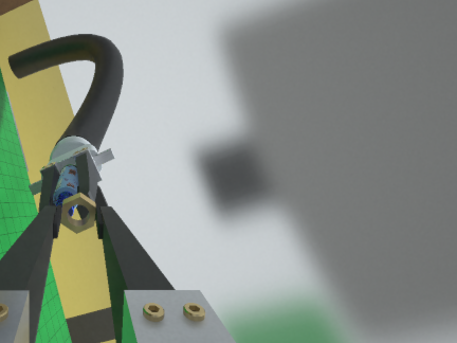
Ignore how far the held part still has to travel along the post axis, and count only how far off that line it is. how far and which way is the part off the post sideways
8.6 mm right
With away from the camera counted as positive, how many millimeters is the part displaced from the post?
-2.0 mm
